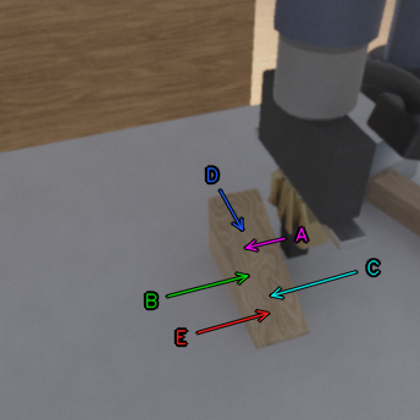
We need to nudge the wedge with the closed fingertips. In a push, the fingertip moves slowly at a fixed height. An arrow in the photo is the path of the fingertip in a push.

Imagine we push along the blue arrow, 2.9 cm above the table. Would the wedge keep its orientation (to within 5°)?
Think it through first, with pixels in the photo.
The push goes from (220, 190) to (242, 229).
In the photo, it goes mostly down.
The center of mass is at (248, 257). Projected to the push's height, it's at (249, 244).
The push's line passes through the center of mass.
Pushing down, through the center of mass, slides it with almost no turn.
Answer: Yes.
